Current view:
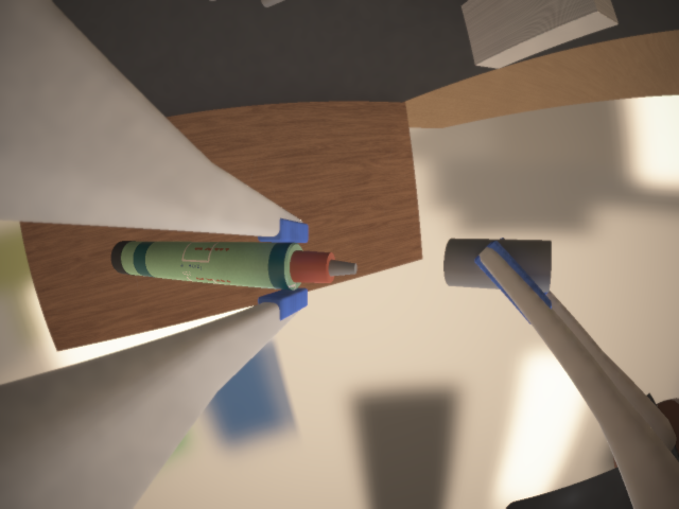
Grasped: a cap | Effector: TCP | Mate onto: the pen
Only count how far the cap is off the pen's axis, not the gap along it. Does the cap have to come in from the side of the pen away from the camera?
Yes

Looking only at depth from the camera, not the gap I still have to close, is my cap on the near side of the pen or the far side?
It's on the far side.

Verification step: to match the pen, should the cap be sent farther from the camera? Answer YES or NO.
NO

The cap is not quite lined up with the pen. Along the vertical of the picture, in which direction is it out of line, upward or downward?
Upward

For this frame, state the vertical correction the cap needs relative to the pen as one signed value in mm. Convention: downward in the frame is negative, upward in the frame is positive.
-2.8 mm

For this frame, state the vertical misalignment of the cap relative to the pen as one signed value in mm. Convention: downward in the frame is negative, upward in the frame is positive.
+2.8 mm

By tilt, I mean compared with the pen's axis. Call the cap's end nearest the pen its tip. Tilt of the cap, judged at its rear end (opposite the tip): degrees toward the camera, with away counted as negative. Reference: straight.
18°

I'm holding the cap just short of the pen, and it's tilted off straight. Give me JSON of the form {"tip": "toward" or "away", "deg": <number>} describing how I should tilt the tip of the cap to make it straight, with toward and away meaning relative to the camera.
{"tip": "toward", "deg": 18}
